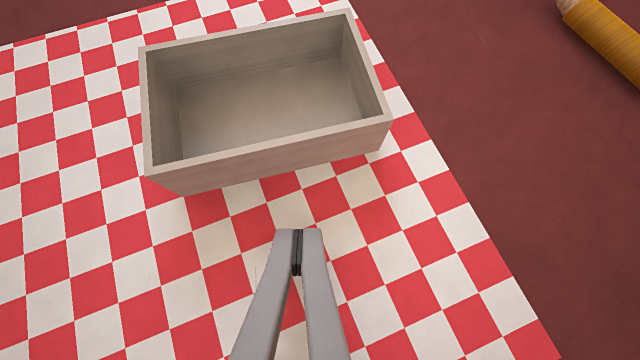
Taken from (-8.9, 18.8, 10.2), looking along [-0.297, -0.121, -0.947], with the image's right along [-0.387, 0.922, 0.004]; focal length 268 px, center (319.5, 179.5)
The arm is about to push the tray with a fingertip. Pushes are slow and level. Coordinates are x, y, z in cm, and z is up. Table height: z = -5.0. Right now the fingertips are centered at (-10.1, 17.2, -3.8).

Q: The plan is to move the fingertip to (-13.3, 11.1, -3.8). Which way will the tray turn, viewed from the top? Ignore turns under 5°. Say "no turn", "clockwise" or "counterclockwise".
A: clockwise
